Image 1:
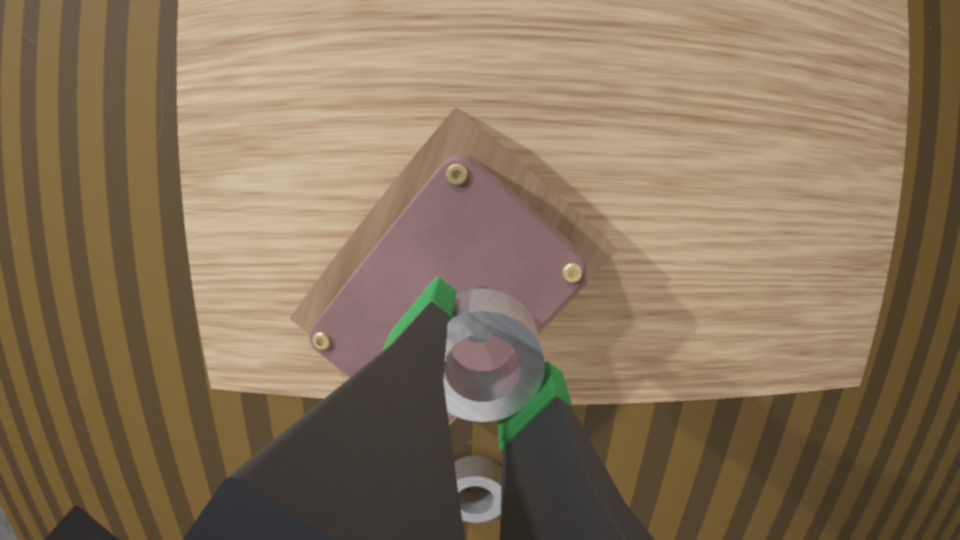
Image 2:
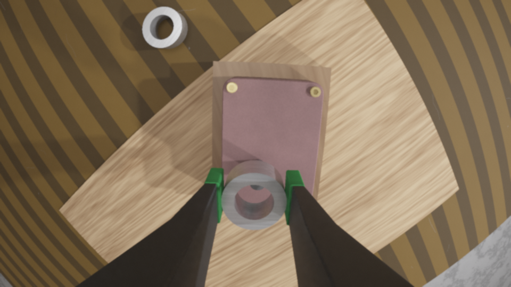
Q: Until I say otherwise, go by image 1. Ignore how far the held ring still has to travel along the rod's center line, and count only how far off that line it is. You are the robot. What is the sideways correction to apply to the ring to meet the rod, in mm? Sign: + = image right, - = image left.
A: -1 mm

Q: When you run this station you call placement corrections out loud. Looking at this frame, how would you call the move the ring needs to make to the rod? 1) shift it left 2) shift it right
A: 1

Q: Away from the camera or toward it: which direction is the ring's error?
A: Away from the camera.

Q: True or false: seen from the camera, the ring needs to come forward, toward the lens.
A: True

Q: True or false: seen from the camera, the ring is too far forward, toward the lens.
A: False
